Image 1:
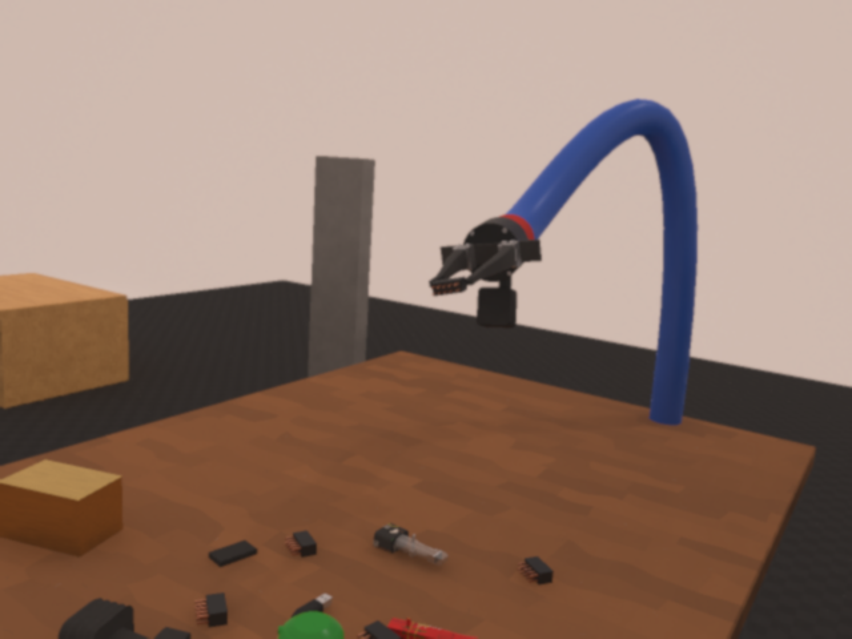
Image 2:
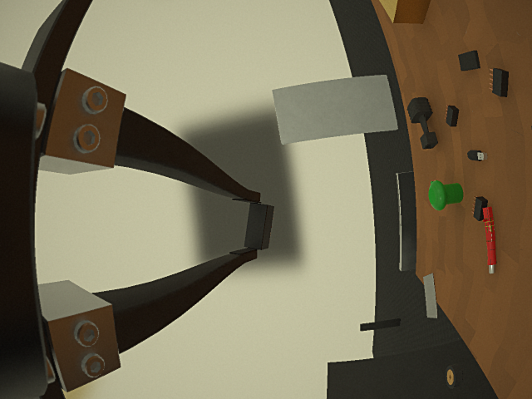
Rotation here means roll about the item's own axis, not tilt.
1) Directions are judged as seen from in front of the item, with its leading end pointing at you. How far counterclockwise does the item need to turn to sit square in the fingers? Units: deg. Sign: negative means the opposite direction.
-5

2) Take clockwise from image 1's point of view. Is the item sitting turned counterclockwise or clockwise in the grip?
counterclockwise
